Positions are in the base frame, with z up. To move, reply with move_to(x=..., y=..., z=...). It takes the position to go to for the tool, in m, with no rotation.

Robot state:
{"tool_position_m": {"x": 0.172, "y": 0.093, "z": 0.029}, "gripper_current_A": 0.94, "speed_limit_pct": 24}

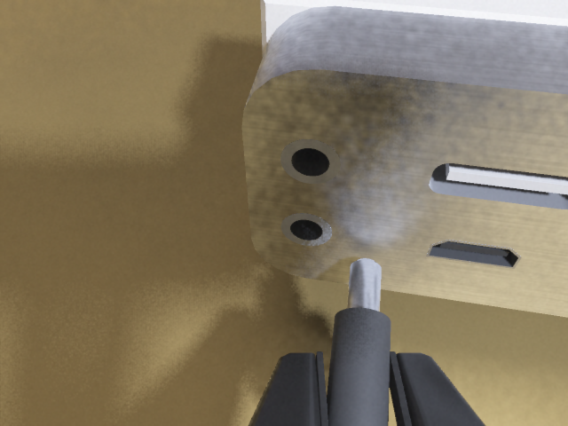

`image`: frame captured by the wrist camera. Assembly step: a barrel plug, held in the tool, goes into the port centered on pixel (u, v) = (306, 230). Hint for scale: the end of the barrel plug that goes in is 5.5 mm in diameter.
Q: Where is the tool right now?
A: {"x": 0.172, "y": 0.093, "z": 0.029}
